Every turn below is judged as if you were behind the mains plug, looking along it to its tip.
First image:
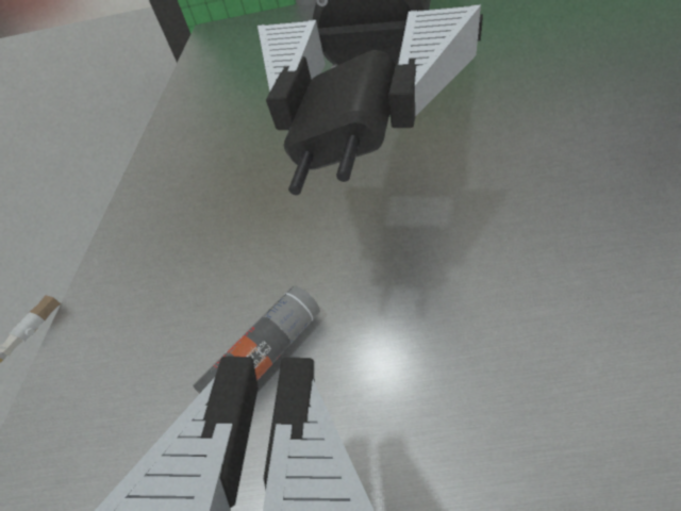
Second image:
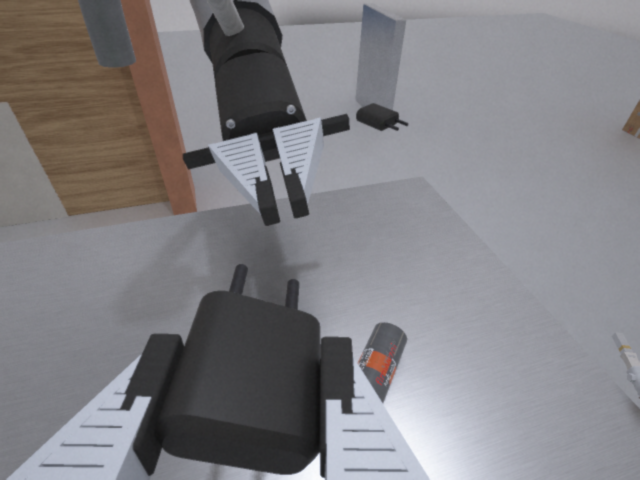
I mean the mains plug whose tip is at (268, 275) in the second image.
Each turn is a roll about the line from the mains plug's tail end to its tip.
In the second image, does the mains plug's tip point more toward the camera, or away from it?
Away

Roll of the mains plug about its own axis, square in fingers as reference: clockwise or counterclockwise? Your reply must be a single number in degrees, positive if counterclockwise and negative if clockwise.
-20

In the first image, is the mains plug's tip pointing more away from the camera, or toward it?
Toward
